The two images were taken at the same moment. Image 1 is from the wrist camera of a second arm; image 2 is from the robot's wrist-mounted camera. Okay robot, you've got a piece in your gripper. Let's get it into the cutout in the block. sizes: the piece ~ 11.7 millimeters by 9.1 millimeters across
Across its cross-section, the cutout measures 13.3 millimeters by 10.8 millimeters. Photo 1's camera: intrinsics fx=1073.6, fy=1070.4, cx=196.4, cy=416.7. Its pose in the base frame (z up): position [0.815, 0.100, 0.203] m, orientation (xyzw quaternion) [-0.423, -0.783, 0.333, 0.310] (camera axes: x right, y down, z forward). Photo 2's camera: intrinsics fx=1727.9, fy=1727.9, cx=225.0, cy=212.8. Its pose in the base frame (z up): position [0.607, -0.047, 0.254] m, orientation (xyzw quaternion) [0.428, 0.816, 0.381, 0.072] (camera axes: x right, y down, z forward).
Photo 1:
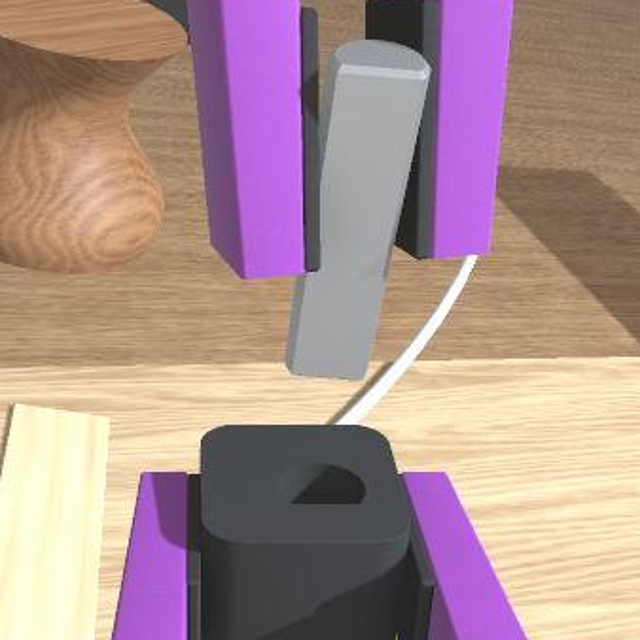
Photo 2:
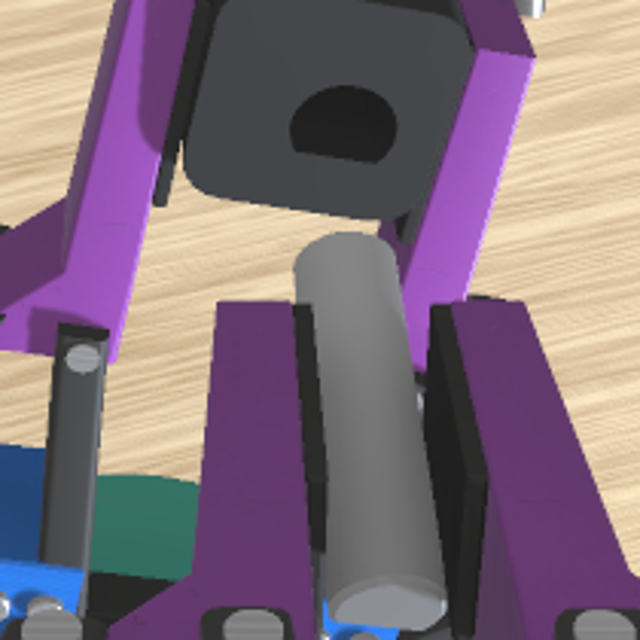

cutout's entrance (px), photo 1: (321,487)
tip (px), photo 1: (325,366)
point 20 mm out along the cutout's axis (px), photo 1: (330,374)
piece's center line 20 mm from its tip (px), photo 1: (346,244)
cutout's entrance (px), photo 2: (343,130)
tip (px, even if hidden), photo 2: (344,261)
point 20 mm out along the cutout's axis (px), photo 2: (357,231)
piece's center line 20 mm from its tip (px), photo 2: (362,404)
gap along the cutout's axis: 22.8 mm
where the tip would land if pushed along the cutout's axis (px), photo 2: (329,145)
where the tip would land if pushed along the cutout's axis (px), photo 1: (315,497)

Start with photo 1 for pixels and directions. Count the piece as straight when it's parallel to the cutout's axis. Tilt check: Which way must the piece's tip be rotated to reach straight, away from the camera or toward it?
The tip must be rotated 9° toward the camera.

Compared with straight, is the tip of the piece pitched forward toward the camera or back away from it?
The tip is pitched back away from the camera.

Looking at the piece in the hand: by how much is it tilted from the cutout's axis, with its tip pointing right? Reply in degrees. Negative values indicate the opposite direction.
-5

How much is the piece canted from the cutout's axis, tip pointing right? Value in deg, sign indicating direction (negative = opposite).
-5

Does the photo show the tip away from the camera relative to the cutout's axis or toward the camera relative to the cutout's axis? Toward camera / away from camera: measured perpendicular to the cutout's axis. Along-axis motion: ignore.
toward

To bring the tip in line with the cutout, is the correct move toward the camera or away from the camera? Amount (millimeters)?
2.6 mm away

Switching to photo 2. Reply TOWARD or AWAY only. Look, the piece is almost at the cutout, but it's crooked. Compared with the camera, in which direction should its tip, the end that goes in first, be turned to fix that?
AWAY

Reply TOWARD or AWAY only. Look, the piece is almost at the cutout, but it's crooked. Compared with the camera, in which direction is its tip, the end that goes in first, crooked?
TOWARD
